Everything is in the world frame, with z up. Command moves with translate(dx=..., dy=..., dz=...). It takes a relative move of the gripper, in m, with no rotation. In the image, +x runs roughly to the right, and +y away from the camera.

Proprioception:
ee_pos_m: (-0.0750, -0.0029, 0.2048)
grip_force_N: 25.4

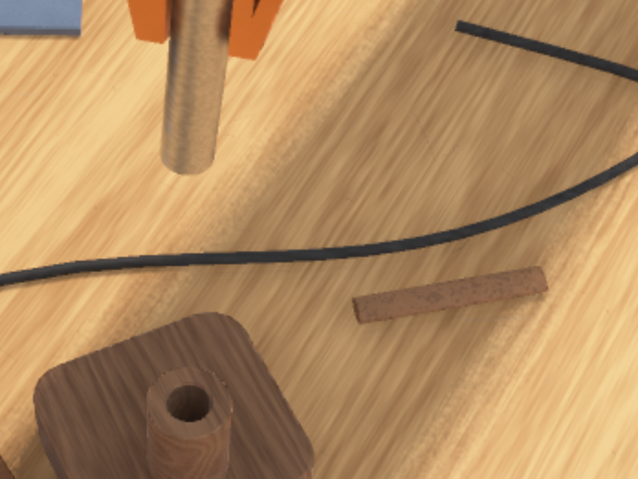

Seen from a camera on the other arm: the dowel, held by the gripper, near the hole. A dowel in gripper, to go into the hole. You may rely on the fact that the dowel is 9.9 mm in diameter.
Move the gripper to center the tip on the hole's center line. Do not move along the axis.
translate(dx=0.0010, dy=0.0045, dz=0.0000)
